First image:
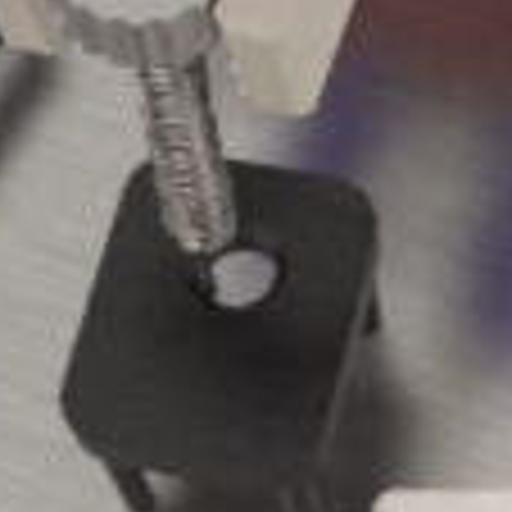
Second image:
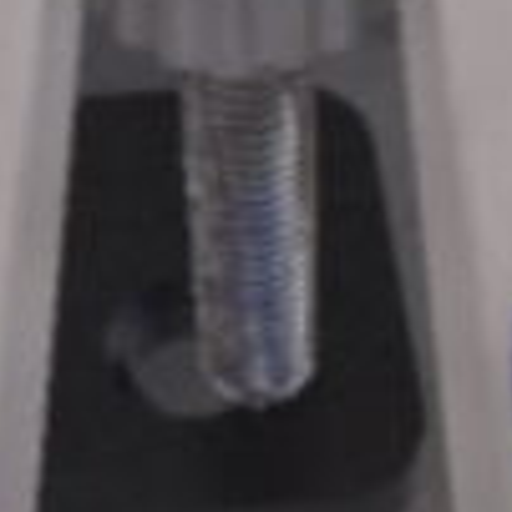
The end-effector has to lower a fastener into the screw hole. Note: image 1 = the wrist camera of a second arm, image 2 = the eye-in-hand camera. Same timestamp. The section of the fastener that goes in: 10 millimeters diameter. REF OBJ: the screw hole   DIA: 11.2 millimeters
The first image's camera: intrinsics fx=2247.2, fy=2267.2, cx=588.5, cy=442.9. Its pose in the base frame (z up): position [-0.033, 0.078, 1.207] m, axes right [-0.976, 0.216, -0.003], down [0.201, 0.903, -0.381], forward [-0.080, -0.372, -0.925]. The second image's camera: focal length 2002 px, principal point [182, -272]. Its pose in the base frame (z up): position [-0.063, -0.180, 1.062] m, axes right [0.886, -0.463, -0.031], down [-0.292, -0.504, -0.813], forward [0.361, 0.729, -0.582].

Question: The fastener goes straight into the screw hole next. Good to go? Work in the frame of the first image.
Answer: No. Swing the fastener's rear end 4° to the left and 4° toward the viewer, pivoting on its tip. Move the fastener 2.8 mm to the right and 6.3 mm toward the viewer. Then push it straight in.
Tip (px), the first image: [202, 226]
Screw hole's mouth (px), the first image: [235, 264]
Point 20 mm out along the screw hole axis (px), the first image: [214, 198]
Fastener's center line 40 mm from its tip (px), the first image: [167, 57]
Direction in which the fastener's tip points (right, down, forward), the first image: [-0.04, 0.46, 0.89]
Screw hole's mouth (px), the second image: [190, 342]
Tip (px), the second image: [257, 356]
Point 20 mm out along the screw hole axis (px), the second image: [183, 192]
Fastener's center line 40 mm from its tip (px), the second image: [245, 62]
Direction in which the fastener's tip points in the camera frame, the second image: [0.05, 0.75, 0.66]
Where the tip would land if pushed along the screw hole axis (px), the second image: [258, 374]
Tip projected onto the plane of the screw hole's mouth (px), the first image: [205, 234]
